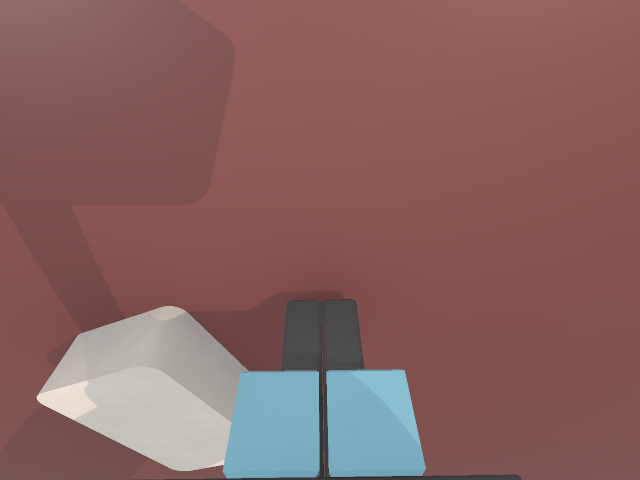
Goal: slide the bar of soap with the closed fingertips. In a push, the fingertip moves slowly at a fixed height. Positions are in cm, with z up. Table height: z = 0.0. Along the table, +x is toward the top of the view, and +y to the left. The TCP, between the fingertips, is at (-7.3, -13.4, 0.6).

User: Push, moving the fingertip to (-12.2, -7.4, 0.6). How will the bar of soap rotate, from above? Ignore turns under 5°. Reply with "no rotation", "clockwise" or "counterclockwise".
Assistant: no rotation

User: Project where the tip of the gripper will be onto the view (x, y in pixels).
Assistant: (194, 380)

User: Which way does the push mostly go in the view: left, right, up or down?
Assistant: left

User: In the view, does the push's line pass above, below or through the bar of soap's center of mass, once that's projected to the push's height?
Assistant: Through it

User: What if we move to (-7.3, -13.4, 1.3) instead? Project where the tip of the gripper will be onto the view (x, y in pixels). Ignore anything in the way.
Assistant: (322, 325)

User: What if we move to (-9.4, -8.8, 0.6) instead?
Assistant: (212, 345)

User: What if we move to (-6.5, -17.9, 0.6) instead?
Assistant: (445, 296)
